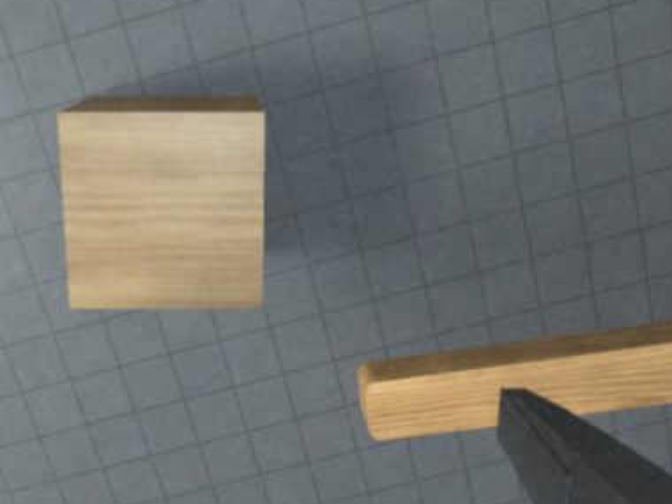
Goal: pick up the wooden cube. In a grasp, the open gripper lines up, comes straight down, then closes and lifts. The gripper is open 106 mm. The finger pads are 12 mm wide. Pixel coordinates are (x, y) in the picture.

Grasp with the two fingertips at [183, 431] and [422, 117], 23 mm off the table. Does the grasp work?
No
